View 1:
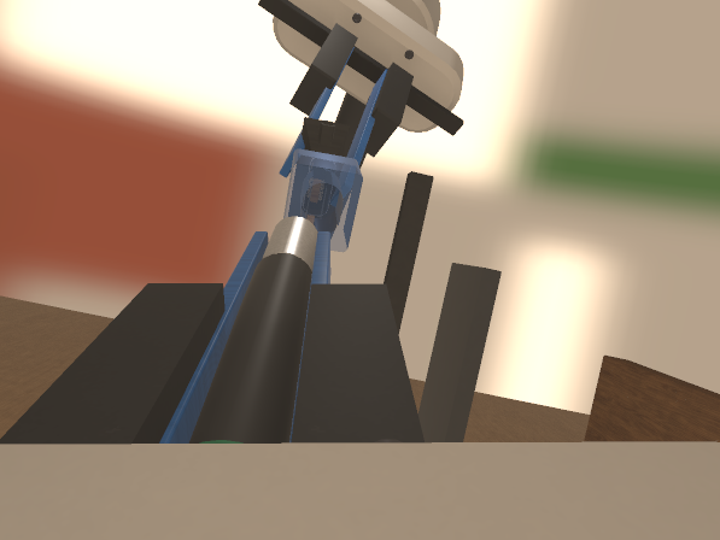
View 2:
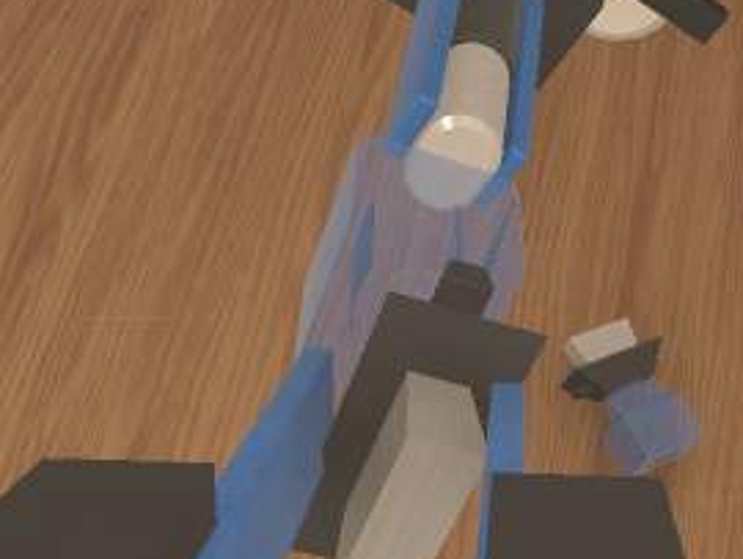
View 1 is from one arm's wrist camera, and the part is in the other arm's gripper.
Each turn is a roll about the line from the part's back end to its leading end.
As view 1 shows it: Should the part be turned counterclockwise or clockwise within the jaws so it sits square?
clockwise
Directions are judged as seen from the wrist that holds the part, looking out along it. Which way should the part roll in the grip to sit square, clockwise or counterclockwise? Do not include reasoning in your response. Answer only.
counterclockwise
